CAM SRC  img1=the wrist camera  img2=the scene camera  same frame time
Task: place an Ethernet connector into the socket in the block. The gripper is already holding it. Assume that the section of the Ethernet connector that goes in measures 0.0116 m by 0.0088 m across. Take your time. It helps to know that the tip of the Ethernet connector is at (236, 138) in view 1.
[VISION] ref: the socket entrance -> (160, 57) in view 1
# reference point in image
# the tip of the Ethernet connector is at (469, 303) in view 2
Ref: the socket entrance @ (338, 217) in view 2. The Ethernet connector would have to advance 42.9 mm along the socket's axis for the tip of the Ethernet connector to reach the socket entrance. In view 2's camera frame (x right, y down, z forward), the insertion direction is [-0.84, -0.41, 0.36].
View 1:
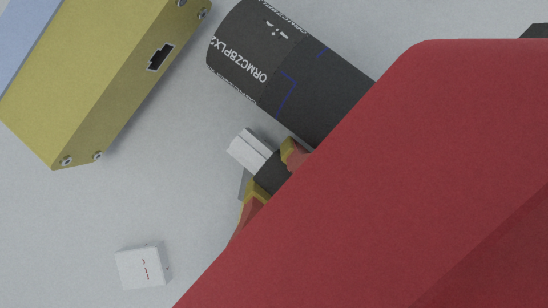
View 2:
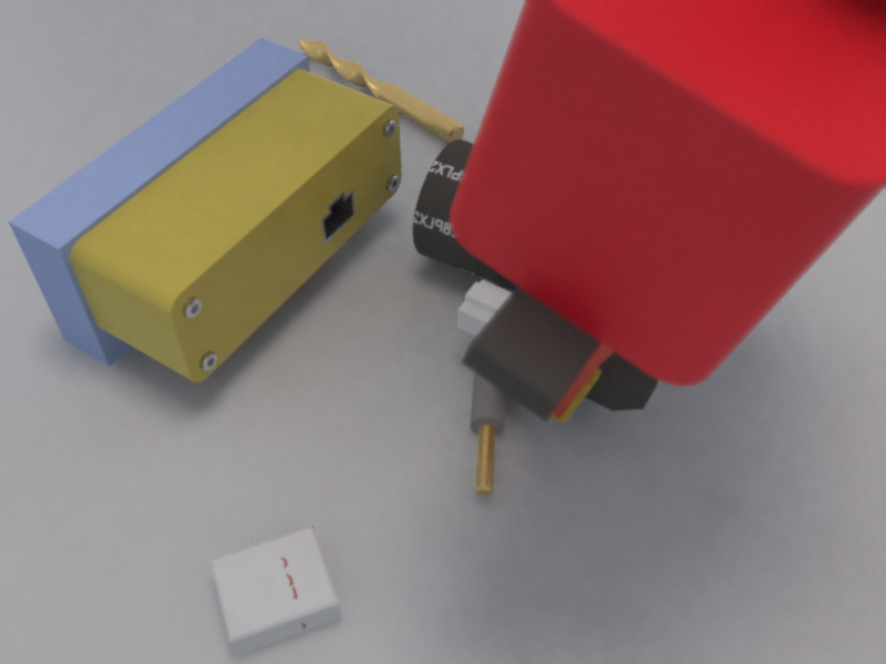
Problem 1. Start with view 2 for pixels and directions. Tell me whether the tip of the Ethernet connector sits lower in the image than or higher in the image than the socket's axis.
Lower

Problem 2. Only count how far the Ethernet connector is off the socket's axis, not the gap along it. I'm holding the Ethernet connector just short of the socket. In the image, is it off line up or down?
down

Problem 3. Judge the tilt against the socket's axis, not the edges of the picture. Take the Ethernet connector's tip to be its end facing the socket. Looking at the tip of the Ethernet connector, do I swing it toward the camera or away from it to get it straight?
Away

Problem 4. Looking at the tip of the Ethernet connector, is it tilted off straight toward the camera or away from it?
Toward
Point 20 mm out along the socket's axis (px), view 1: (197, 91)
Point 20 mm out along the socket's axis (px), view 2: (401, 246)
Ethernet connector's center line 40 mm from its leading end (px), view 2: (618, 372)
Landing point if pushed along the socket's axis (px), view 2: (329, 237)
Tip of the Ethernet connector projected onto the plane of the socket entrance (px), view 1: (158, 67)
